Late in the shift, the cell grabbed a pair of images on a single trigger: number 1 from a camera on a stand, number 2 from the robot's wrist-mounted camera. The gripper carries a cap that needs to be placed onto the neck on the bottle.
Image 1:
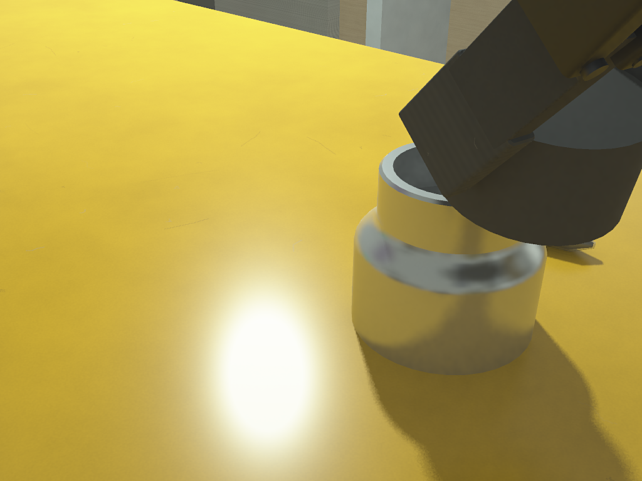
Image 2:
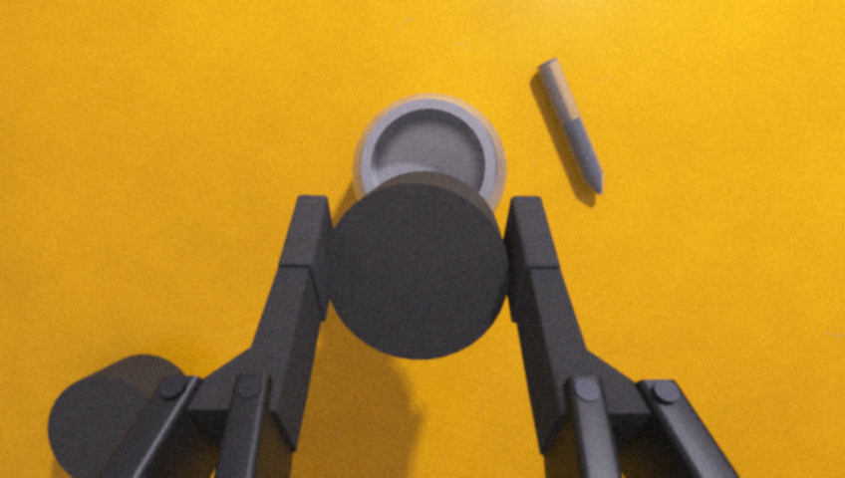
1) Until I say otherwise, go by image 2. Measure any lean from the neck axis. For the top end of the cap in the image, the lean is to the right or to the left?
left
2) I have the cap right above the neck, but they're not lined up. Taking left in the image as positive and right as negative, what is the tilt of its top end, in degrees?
3.9°
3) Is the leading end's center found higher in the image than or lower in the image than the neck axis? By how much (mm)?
27 mm lower
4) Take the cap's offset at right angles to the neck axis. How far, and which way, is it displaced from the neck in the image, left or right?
1 mm left
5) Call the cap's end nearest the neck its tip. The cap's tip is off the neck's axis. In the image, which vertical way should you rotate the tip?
Down
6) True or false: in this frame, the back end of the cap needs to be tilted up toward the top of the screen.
True
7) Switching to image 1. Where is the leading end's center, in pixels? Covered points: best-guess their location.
(528, 185)
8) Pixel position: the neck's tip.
(456, 168)
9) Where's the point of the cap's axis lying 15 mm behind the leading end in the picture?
(542, 140)
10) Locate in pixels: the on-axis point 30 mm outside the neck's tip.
(467, 73)
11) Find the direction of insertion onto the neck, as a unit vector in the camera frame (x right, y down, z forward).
[-0.01, 0.86, 0.51]
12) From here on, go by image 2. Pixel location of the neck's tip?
(427, 166)
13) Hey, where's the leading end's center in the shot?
(424, 247)
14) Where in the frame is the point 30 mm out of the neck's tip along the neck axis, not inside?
(426, 158)
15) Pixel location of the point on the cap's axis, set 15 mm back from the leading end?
(419, 260)
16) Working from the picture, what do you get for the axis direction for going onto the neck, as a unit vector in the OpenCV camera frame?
[0.05, -0.08, 1.00]
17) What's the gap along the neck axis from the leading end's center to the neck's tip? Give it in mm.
5 mm
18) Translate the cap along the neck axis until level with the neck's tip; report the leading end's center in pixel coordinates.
(424, 246)
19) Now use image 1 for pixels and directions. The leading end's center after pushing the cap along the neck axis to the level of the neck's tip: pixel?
(525, 201)
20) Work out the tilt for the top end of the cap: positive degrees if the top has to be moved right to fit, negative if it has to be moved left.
-5.7°
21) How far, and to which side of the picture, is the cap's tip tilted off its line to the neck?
5.7° to the left
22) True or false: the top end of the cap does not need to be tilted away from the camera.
False
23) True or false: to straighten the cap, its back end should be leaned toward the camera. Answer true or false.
false
